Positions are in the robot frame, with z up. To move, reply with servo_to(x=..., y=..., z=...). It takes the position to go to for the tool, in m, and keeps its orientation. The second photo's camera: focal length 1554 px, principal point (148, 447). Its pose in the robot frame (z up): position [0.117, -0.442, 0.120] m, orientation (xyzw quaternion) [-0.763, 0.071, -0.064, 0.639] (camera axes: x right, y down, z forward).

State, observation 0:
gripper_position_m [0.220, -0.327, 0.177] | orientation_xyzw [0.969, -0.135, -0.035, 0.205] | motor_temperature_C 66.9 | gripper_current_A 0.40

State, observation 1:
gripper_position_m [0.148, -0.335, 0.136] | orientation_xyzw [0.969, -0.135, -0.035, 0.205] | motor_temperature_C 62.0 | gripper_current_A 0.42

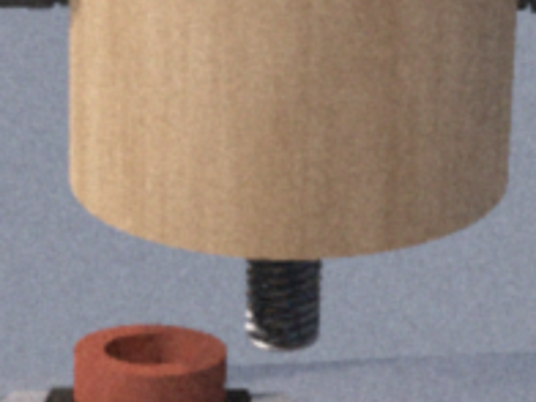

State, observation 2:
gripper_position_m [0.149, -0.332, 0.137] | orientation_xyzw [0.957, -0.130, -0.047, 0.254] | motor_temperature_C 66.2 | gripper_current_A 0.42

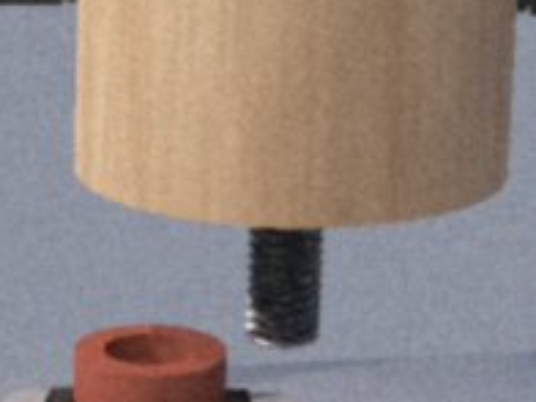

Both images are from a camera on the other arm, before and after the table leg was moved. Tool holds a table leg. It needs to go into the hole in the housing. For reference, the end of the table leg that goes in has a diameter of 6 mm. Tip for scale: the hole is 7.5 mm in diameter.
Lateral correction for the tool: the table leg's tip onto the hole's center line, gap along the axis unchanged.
servo_to(x=0.139, y=-0.331, z=0.137)

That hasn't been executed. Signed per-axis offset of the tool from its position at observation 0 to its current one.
[-0.071, -0.005, -0.040]
